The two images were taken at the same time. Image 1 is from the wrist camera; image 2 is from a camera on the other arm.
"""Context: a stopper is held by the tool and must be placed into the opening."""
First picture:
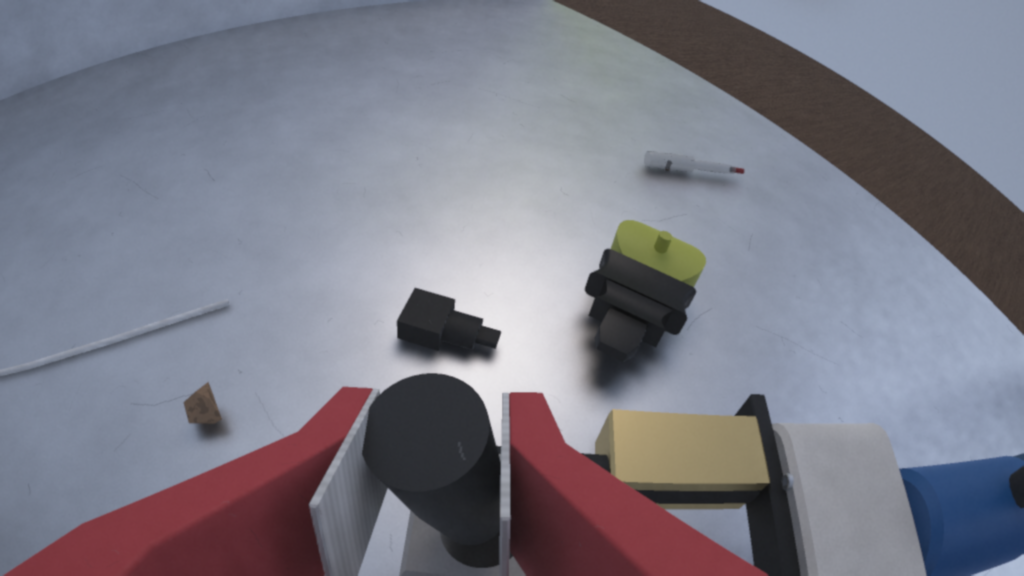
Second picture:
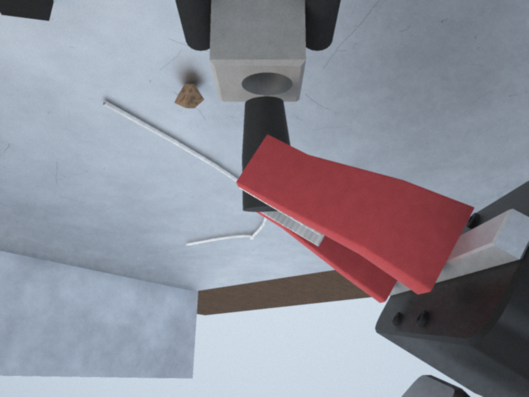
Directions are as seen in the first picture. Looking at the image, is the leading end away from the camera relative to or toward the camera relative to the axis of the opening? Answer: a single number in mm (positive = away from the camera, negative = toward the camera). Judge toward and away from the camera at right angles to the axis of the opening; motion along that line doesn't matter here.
1.6
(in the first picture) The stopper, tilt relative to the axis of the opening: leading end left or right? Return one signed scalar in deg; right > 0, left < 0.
5
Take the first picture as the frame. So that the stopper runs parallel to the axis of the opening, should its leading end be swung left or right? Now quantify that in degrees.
left, 5 degrees
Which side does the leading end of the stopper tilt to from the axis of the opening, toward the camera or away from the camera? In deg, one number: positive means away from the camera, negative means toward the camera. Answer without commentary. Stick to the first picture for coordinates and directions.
1
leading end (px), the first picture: [471, 512]
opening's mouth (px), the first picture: [482, 527]
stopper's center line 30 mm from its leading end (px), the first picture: [436, 453]
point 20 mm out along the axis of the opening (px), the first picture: [473, 492]
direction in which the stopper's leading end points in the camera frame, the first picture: [0.13, 0.68, 0.72]
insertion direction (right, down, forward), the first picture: [0.05, 0.71, 0.70]
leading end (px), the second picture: [264, 103]
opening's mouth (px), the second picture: [267, 84]
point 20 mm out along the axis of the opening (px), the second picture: [267, 137]
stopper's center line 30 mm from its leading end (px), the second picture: [268, 185]
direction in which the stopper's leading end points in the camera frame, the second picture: [-0.05, -0.99, 0.14]
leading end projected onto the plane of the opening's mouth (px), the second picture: [264, 86]
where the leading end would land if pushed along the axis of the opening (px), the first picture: [474, 522]
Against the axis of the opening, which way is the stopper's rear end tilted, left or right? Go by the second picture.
right
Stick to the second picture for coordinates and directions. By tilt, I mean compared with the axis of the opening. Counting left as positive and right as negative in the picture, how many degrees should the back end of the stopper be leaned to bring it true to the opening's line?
3°
